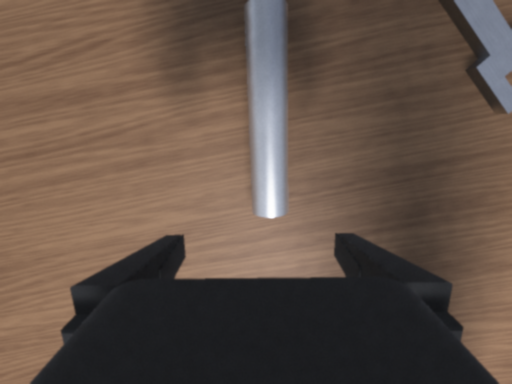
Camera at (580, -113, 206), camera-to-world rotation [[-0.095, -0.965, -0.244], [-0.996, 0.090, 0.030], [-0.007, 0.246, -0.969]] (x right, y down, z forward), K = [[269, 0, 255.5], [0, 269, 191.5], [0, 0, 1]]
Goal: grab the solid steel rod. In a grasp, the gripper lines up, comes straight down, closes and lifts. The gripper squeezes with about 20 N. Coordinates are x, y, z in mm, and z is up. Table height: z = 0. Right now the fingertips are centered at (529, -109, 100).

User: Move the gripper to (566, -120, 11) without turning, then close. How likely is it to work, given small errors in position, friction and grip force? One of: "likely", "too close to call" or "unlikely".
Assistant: likely

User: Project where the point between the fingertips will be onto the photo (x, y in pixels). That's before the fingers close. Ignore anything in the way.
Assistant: (268, 141)
